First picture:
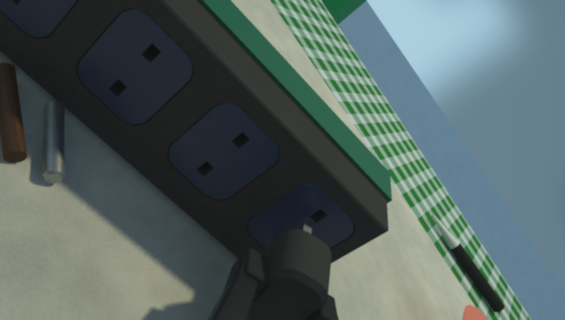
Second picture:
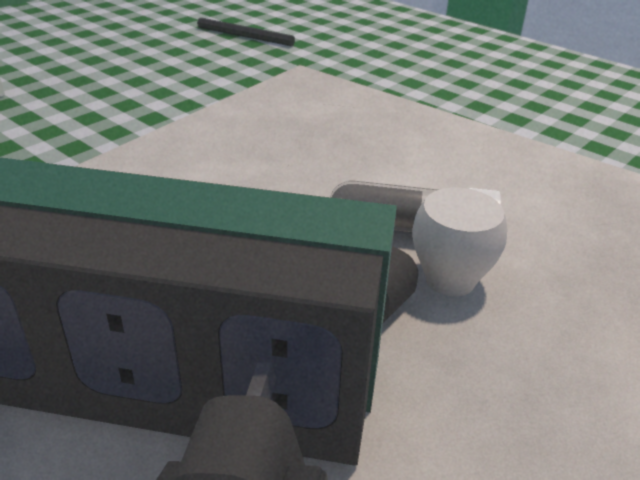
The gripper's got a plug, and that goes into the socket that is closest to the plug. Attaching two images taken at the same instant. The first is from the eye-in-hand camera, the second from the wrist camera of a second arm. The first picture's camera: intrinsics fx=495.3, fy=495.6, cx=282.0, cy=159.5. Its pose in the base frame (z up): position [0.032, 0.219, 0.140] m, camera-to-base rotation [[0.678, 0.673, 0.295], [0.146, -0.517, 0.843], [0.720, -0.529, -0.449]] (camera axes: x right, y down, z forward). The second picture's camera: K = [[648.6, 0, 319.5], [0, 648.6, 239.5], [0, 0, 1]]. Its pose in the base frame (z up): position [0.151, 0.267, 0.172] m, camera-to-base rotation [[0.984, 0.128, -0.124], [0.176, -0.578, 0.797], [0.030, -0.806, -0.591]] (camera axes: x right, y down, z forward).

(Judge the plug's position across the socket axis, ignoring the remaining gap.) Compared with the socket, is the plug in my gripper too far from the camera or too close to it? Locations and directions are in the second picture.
It's too far from the camera.

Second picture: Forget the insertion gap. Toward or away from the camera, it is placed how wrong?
Too far away from the camera

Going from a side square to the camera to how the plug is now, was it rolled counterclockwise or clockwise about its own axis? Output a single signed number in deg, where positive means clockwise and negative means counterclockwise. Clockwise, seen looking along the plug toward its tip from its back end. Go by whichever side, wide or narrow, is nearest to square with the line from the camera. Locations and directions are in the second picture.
-24

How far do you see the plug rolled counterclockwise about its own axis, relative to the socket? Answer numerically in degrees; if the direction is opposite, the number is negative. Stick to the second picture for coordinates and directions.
13

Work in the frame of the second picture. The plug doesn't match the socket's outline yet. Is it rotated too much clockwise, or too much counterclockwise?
It's rotated too much counterclockwise.
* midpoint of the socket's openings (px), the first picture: [299, 227]
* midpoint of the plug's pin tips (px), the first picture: [290, 238]
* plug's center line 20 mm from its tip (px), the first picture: [284, 270]
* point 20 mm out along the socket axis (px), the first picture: [294, 258]
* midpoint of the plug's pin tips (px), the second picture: [276, 396]
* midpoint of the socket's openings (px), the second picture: [279, 375]
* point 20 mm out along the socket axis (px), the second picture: [262, 433]
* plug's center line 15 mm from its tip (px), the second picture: [263, 440]
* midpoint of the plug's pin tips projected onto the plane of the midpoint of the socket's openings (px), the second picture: [279, 386]
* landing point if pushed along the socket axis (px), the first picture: [291, 232]

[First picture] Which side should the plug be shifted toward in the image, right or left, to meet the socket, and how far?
Right, 3.0 mm

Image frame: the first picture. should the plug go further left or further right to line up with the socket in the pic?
further right
